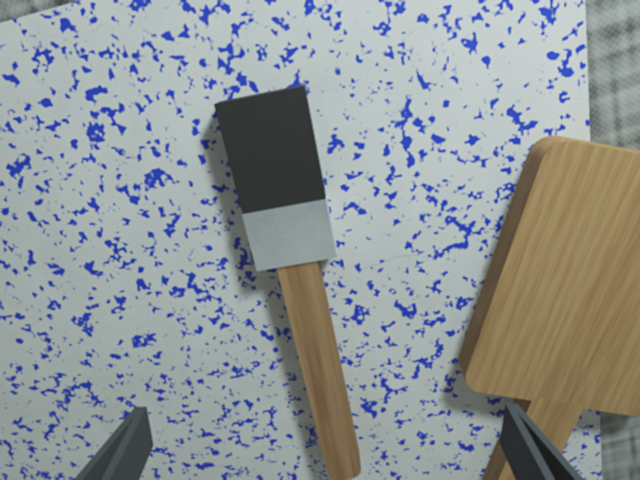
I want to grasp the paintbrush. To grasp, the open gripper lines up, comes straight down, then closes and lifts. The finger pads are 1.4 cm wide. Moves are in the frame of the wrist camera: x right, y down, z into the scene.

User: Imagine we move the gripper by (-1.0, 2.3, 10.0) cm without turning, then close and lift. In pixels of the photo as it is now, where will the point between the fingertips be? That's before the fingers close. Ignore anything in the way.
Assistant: (304, 393)

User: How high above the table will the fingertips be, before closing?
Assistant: 0.6 cm

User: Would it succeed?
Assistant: Yes.

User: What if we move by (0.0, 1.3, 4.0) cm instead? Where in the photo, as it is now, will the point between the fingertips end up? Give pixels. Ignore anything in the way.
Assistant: (324, 417)

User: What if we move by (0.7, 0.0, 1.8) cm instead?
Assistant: (347, 404)
